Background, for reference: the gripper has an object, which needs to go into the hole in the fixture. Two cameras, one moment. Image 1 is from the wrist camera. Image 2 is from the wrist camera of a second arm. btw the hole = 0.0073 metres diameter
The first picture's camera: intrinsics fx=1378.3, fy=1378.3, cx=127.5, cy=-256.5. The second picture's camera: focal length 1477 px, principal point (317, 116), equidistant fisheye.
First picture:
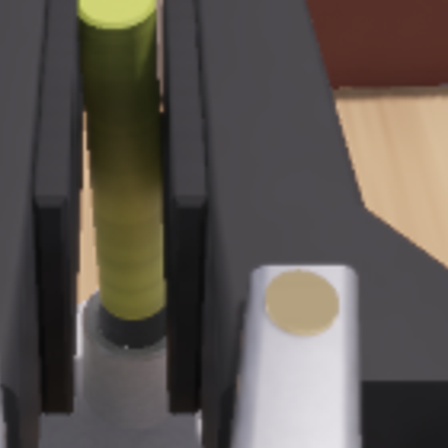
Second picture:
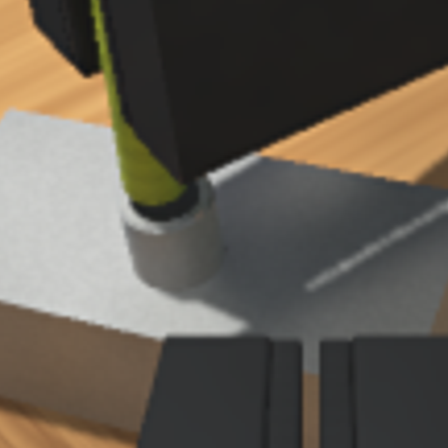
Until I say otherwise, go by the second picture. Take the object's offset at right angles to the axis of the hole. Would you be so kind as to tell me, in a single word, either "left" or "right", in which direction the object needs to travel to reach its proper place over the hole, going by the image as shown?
right
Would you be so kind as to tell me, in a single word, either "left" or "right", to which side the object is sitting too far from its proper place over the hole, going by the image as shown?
left
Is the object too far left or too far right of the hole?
left
